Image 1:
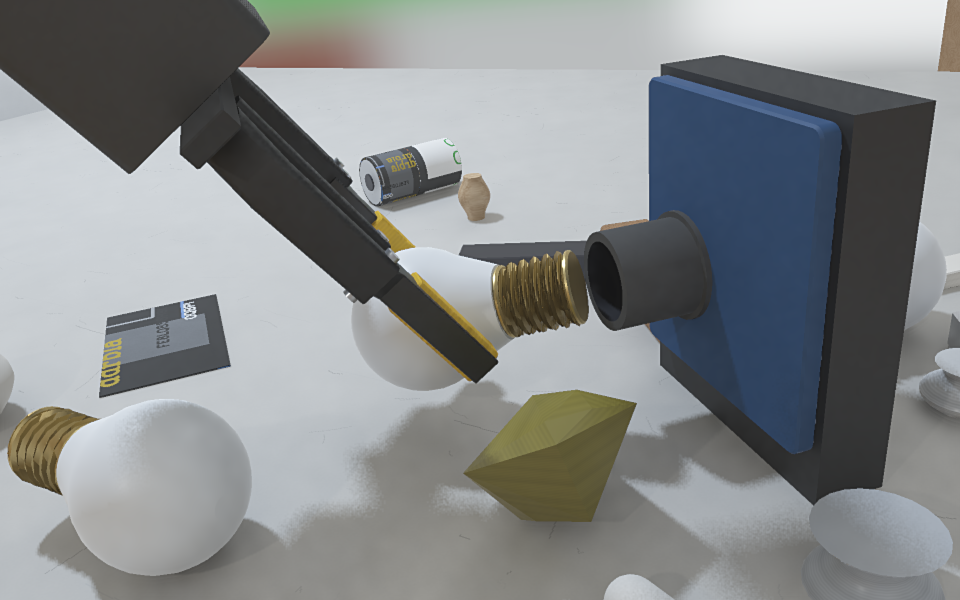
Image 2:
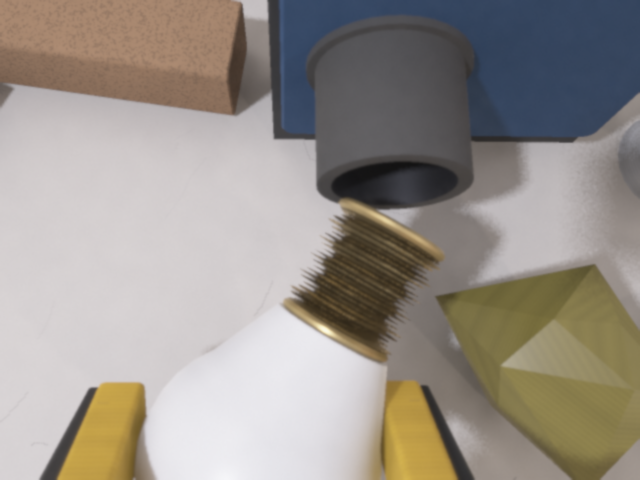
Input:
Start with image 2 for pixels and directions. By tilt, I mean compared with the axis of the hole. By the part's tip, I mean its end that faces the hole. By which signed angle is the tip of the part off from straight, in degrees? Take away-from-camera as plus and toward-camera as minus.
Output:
-10°
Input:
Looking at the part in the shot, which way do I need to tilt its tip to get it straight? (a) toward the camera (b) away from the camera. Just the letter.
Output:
b
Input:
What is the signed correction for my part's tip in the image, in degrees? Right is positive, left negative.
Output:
-32°
